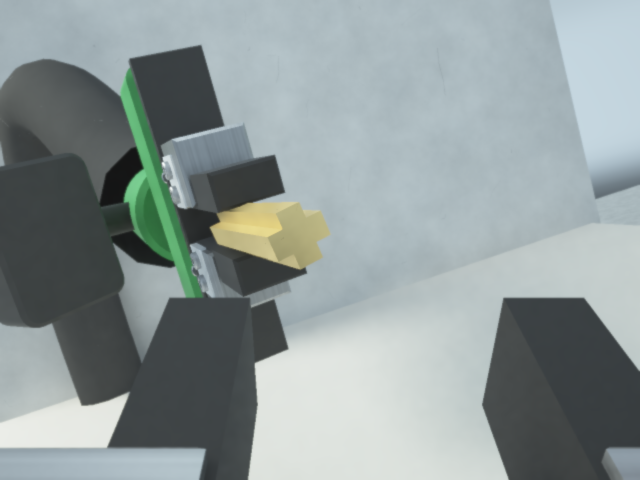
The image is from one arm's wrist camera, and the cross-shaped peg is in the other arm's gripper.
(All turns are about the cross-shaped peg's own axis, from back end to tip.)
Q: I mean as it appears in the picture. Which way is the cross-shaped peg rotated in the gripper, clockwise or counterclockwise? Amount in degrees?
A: counterclockwise, 8.1°
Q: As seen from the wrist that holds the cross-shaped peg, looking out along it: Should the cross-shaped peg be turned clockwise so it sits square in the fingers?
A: no
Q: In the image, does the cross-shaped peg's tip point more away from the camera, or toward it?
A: toward
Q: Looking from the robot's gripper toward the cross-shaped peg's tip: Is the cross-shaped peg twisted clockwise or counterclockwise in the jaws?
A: clockwise
